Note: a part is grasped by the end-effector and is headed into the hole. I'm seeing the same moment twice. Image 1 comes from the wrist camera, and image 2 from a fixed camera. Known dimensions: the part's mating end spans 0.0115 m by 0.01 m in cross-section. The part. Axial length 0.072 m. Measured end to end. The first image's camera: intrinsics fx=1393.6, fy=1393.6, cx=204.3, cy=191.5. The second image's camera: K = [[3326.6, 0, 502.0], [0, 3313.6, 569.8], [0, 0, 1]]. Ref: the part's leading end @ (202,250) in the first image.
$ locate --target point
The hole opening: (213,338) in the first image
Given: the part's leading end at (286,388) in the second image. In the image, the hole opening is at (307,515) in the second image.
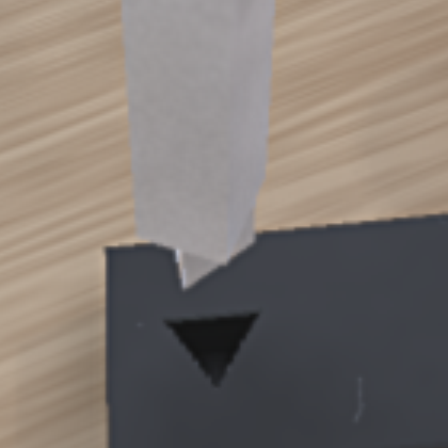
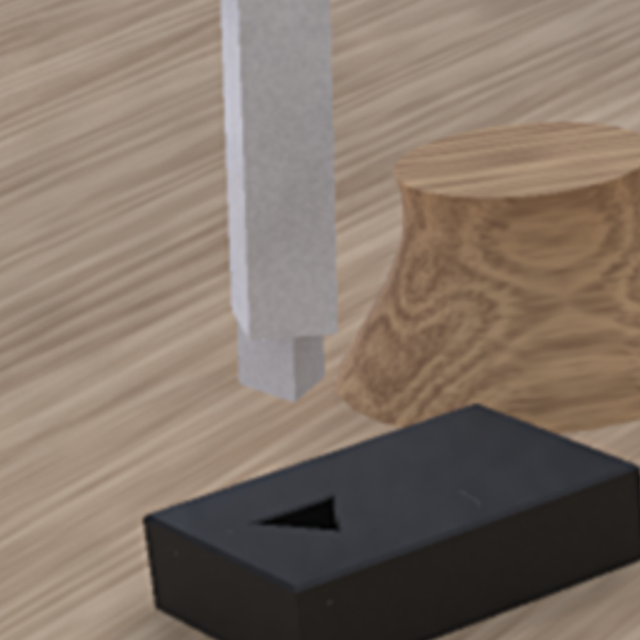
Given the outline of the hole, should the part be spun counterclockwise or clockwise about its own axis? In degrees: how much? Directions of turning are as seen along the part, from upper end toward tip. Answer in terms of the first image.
counterclockwise, 23°

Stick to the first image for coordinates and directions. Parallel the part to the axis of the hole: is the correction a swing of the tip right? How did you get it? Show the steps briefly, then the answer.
Tip at (202,250)
30 mm back along its center line: (201,90)
If it were straight, that would be at (177,89)
The difference has a component of 24.3 px right
At about 9.01 px/mm, that's 24.3 / 9.01 = 2.7 mm
Its upper end leans asin(2.7 / 30) = 5° that way, so its tip points left
So: yes

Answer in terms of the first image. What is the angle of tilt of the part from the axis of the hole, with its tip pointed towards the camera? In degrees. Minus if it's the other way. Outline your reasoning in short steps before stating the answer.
If it were straight, the part would be seen about 37° from end-on
It's seen about 36° from end-on
Its upper end leans 37 - 36 = 1° closer to the camera, so its tip points farther from the camera
So: -1
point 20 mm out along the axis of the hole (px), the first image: (199,251)
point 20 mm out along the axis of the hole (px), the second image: (290,375)
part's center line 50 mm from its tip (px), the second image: (275,11)
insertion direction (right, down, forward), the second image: [0.09, 0.92, 0.39]
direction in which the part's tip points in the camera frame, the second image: [0.01, 0.94, 0.35]
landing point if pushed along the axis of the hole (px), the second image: (301,512)
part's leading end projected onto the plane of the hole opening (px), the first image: (214,327)
